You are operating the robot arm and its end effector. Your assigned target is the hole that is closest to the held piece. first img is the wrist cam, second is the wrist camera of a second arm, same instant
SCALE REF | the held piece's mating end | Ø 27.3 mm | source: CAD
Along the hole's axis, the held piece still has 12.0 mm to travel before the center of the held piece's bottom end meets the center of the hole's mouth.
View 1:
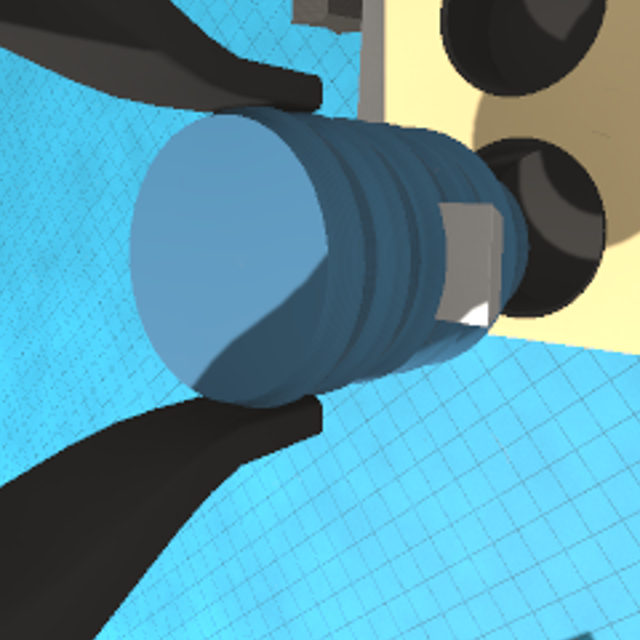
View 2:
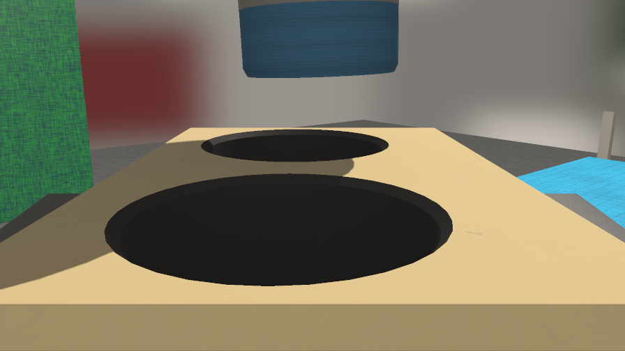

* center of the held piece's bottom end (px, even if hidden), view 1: [458, 242]
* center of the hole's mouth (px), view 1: [515, 227]
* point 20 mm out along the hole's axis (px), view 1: [456, 230]
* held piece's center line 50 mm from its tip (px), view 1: [262, 254]
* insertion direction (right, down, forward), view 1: [0.71, 0.01, 0.71]
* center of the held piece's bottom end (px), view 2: [320, 73]
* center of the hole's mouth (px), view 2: [295, 142]
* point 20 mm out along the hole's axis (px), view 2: [294, 26]
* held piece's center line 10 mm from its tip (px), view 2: [318, 14]
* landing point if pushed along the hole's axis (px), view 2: [320, 140]
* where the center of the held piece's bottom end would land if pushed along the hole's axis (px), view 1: [493, 240]
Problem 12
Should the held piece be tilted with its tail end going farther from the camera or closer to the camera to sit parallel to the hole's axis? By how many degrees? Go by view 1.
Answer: farther, 2°
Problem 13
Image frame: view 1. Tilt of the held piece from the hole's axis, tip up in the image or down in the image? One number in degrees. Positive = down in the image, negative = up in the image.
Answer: 0
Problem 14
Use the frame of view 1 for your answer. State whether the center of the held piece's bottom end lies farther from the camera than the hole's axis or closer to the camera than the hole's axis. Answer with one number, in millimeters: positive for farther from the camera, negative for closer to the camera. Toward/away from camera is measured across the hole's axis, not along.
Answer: 4.7
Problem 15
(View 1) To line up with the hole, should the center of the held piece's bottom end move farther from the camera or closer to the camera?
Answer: closer
